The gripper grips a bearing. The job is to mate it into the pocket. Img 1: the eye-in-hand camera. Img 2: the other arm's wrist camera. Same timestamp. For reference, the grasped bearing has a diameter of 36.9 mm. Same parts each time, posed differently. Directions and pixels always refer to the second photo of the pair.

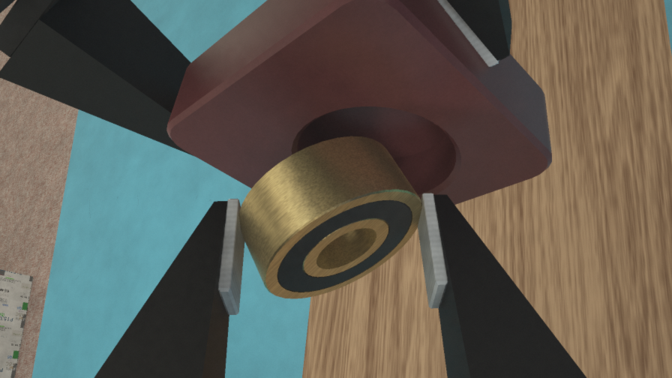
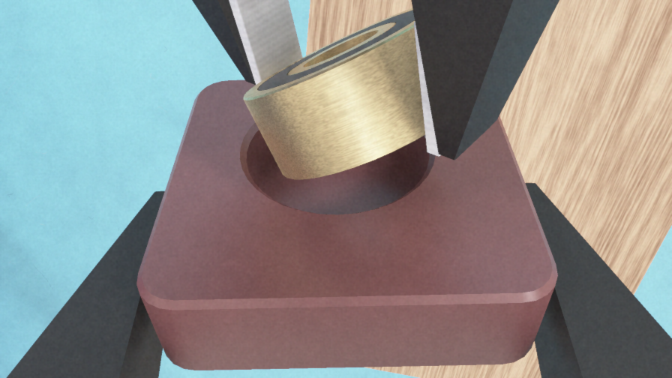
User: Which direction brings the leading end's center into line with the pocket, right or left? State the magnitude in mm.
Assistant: Left, 7.2 mm
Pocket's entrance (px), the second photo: (337, 145)
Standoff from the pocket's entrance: 12.2 mm

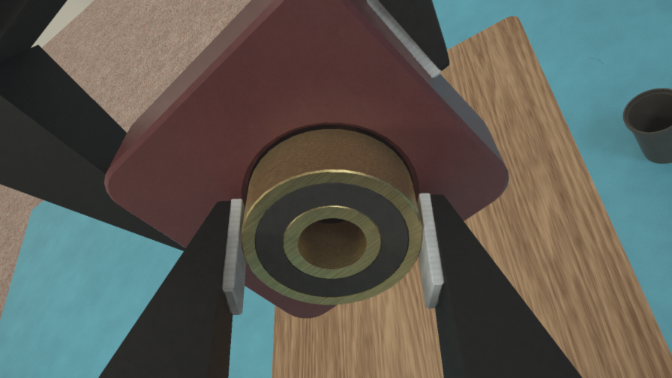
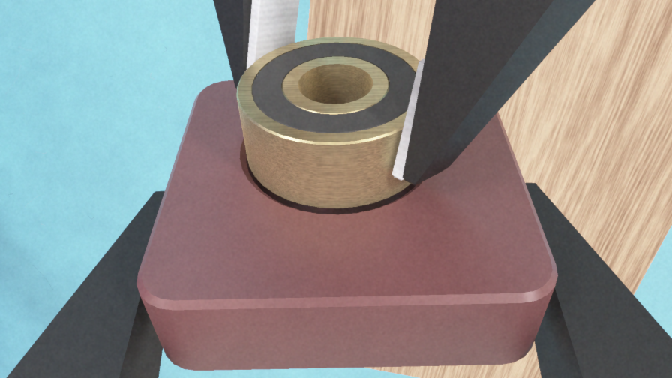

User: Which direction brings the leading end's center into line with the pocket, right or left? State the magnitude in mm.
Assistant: 0.0 mm
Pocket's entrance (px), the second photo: (337, 145)
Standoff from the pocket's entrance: 0.2 mm
